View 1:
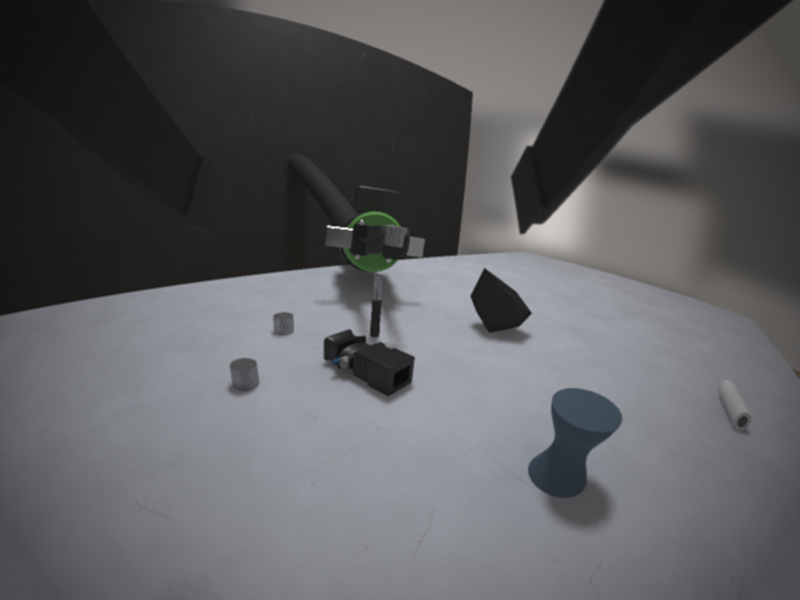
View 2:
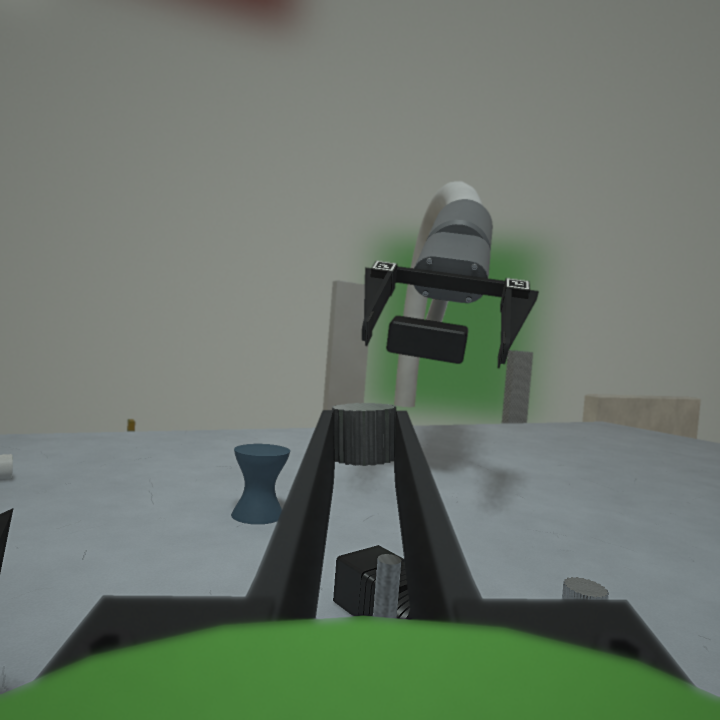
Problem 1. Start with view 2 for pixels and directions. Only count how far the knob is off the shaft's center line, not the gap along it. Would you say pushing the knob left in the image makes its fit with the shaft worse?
Yes
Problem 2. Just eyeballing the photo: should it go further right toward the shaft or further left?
It should go further right.
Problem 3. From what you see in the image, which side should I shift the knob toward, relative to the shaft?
The right
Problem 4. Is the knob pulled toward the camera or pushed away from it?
pushed
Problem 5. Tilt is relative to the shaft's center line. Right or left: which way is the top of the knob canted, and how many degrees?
Left, 5.2 degrees
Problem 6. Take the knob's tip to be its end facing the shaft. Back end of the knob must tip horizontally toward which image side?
Right
